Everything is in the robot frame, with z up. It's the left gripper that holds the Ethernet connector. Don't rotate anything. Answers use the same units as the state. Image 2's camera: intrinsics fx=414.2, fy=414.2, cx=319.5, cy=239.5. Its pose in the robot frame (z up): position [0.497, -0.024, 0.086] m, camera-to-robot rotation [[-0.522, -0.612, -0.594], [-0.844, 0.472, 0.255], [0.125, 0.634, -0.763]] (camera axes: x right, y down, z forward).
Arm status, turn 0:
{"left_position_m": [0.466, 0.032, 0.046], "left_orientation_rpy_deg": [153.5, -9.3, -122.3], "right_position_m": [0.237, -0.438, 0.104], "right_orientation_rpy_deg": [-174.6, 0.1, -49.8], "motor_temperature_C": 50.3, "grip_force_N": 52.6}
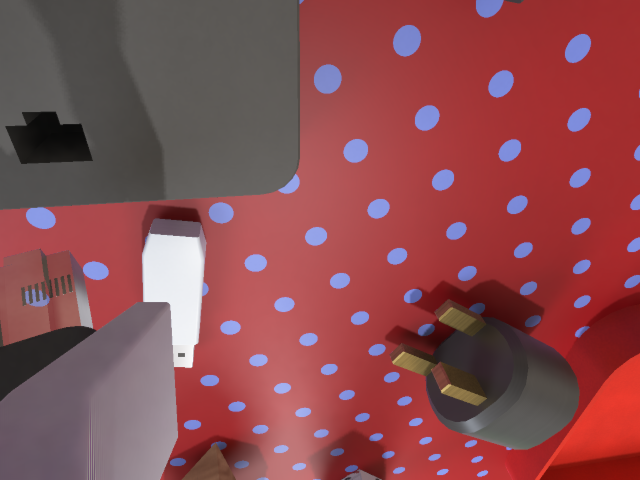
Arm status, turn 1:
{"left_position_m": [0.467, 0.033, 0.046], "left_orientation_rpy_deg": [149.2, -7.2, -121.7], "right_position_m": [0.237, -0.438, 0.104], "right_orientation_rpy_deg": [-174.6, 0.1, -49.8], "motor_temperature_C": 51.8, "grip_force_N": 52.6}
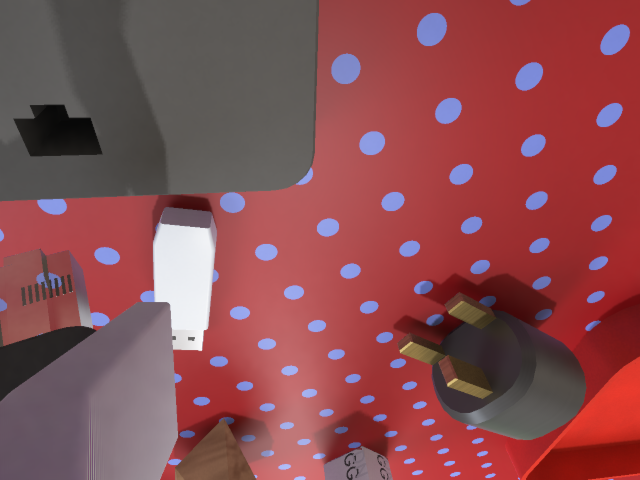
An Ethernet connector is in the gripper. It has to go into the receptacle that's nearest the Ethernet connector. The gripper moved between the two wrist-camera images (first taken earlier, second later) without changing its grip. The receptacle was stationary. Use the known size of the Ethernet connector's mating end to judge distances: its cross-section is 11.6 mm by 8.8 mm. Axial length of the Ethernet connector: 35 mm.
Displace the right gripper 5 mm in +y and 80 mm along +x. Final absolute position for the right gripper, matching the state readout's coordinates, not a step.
[0.317, -0.433, 0.104]

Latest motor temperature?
51.8 C
